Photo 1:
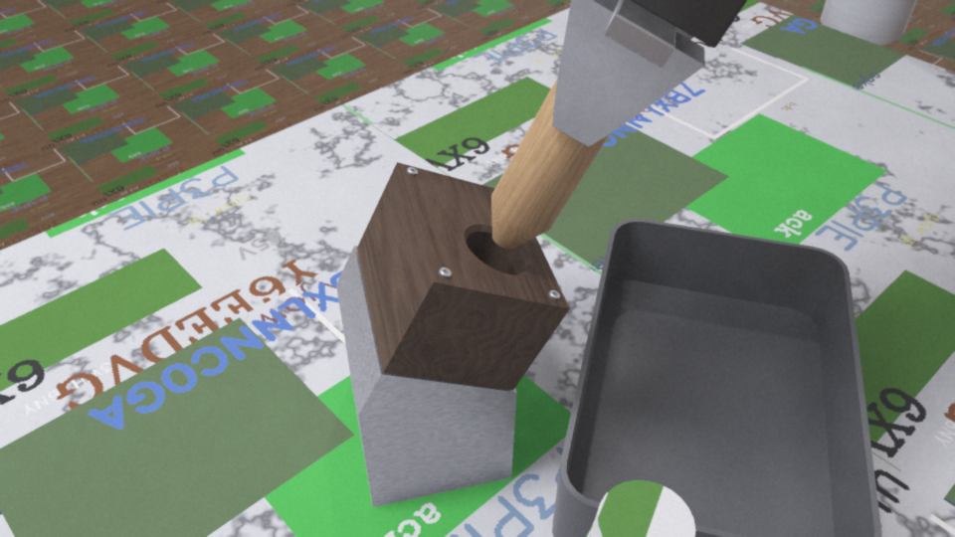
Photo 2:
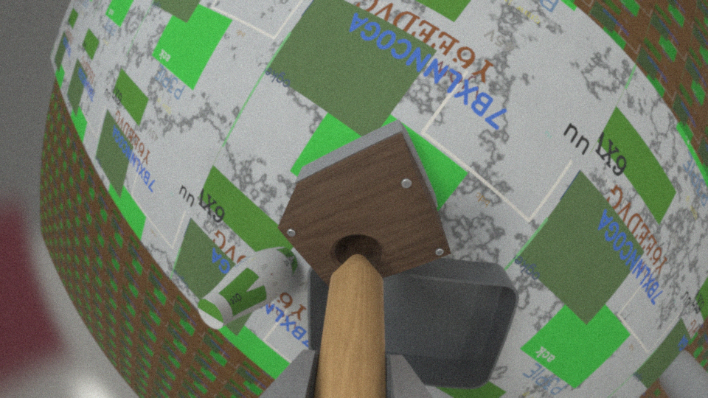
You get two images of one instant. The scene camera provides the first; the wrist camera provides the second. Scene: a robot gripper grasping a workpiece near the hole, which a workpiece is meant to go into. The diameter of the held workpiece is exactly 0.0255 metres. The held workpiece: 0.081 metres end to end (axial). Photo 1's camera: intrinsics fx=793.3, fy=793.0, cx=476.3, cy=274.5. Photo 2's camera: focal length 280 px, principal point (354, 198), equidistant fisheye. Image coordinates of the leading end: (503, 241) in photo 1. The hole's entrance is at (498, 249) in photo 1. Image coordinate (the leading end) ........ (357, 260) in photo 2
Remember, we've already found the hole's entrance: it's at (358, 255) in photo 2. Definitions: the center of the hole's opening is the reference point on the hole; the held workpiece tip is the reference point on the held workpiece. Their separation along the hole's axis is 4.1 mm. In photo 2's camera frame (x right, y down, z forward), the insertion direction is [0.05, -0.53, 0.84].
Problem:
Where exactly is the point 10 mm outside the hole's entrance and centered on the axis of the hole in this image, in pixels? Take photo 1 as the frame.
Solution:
(510, 229)

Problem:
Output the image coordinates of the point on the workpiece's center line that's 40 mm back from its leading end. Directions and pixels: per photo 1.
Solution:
(553, 157)

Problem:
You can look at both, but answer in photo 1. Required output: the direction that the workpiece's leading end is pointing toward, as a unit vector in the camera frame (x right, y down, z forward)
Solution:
[-0.43, 0.73, 0.53]

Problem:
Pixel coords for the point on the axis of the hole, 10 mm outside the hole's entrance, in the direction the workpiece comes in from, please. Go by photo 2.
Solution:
(357, 269)

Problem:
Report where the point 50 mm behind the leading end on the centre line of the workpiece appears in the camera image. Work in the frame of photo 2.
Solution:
(353, 346)

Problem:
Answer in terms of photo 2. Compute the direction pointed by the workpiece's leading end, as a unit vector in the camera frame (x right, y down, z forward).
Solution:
[0.05, -0.53, 0.84]

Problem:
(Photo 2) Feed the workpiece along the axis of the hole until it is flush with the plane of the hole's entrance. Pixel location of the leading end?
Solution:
(358, 255)

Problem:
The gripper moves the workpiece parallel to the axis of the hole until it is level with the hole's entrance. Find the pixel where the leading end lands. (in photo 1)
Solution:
(498, 249)

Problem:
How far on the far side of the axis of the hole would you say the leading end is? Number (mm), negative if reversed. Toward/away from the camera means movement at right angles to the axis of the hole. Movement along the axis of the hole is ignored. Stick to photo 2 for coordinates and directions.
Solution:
0

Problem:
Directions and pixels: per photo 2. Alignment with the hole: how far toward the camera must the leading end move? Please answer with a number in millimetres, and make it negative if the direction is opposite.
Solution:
0

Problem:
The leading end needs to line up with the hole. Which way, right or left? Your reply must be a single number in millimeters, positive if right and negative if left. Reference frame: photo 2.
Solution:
0
